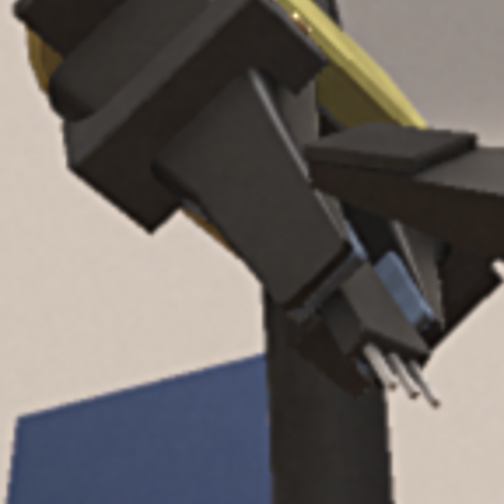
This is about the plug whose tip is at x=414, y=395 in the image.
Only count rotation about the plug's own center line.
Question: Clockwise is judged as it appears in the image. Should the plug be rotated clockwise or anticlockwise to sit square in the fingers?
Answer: clockwise
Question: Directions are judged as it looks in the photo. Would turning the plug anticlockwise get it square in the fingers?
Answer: no
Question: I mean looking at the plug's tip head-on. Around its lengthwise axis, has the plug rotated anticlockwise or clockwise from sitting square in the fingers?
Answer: anticlockwise
